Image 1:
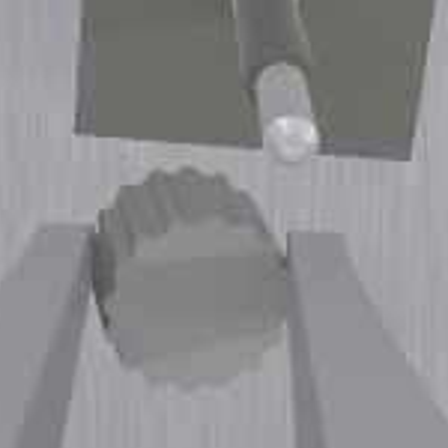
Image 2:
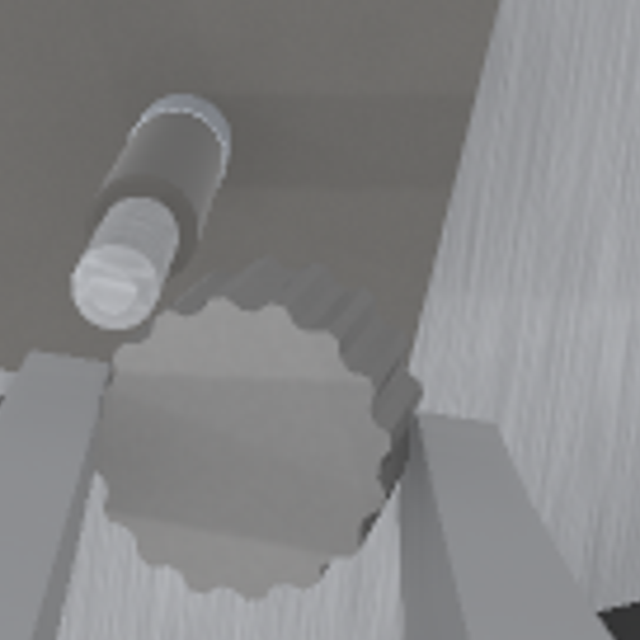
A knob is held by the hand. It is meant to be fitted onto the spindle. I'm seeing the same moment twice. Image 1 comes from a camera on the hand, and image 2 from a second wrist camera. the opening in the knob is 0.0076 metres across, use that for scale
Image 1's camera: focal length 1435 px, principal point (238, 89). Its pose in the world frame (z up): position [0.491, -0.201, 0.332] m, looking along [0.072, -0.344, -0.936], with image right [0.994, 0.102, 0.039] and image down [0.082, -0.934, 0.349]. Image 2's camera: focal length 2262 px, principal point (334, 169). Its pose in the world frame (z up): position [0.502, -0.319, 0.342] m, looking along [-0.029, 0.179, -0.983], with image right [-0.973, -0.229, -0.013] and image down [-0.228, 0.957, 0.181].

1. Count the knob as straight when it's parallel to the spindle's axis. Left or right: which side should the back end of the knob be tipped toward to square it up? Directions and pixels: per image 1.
Left
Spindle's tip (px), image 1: (292, 146)
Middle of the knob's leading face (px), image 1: (177, 249)
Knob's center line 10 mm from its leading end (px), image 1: (194, 291)
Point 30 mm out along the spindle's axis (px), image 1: (312, 251)
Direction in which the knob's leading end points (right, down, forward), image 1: [-0.22, -0.34, 0.92]
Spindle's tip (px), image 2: (113, 292)
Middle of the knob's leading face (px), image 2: (281, 398)
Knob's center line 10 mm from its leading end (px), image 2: (248, 436)
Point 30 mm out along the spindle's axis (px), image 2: (66, 392)
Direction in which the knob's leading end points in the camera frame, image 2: [0.19, -0.16, 0.97]
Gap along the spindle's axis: 27.4 mm
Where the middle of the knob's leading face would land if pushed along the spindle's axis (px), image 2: (292, 305)
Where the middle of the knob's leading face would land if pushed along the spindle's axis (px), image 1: (177, 154)
